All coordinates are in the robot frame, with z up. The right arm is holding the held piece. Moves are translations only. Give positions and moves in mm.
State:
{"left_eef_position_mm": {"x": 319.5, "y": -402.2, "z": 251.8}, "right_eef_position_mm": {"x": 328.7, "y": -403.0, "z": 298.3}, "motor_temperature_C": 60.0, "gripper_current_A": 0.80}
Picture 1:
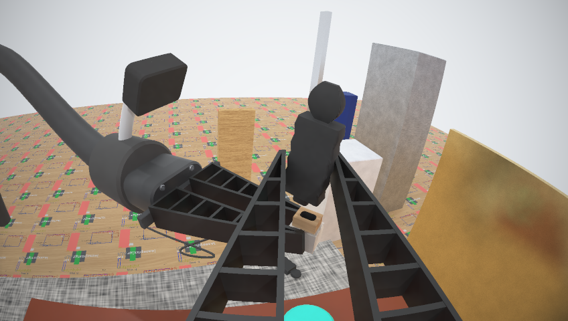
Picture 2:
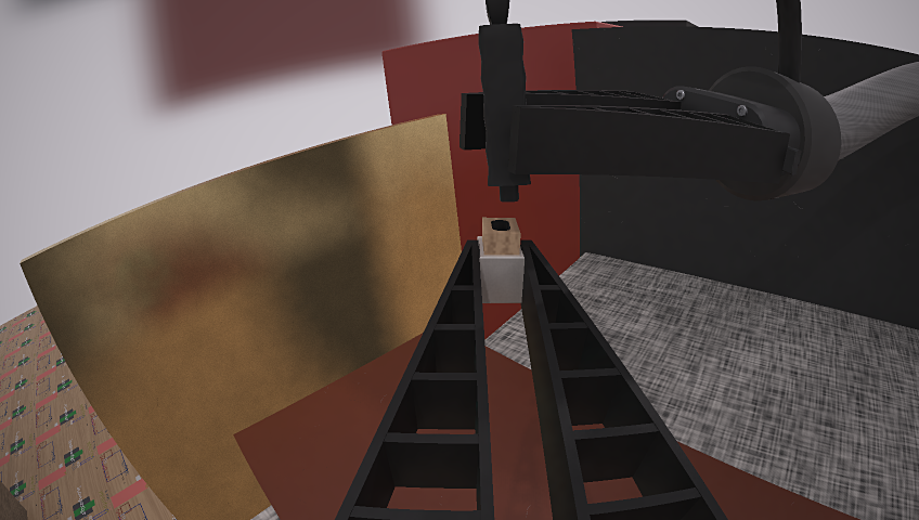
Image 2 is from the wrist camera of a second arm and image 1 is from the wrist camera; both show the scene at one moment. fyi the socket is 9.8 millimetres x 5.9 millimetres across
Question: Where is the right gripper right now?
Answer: {"x": 328.7, "y": -403.0, "z": 298.3}
